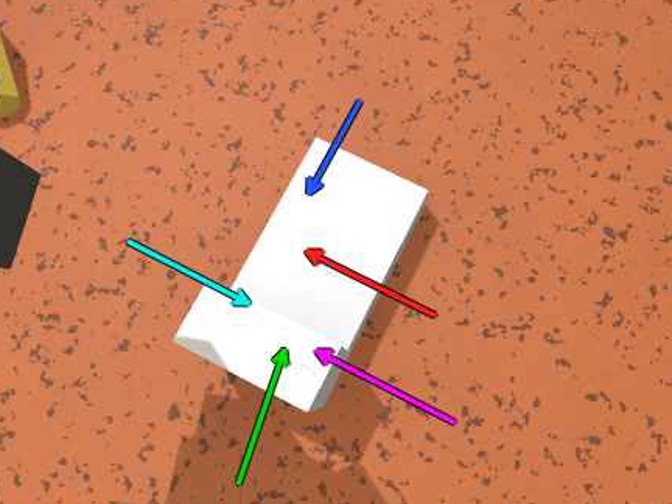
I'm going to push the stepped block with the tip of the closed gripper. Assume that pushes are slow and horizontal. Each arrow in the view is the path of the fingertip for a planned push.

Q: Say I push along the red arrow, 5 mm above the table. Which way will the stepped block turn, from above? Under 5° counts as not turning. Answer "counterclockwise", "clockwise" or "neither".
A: counterclockwise
